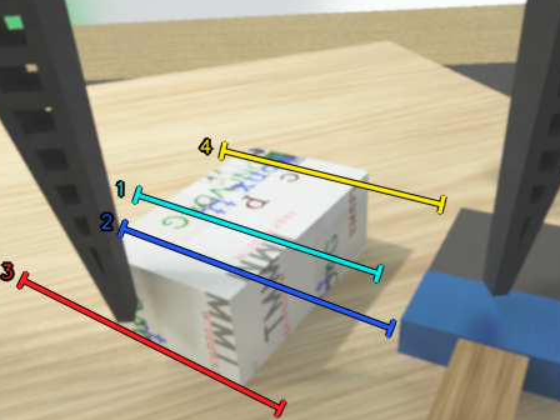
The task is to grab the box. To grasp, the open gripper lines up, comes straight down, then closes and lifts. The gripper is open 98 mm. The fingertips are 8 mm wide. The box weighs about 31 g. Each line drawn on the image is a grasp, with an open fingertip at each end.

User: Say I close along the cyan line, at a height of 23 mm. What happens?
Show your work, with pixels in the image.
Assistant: Open fingertips: (137, 195) and (378, 273)
Way in: clear.
The fingers overlap it by 9 mm from their tips.
Width at the pads: 49 mm
Once gripped, the pads press on it head-on.
Weight: about 31 g
Center of mass: (247, 248), 1 mm horizontally from the middle of where it's gripped
The pads can hold that.
Answer: It's held firmly, and lifts cleanly.
